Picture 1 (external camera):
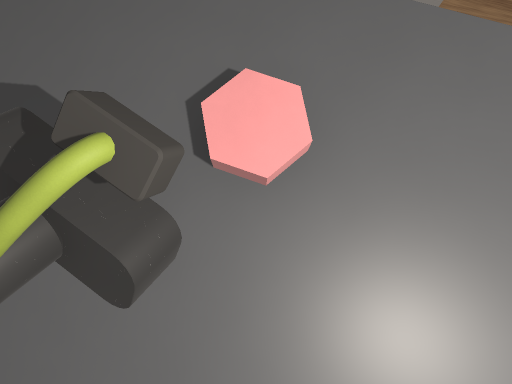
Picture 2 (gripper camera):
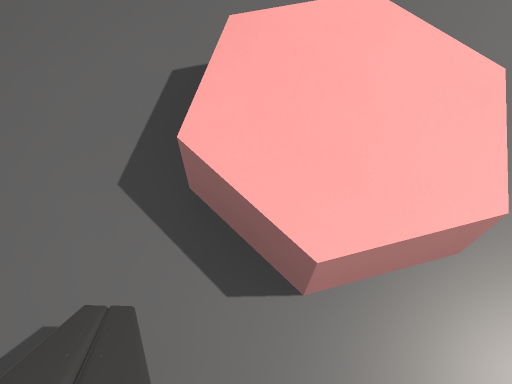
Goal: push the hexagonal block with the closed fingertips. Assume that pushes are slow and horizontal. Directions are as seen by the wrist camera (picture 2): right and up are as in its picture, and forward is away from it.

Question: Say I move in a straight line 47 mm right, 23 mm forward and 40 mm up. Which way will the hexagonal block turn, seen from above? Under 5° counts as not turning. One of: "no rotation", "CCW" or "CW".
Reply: no rotation
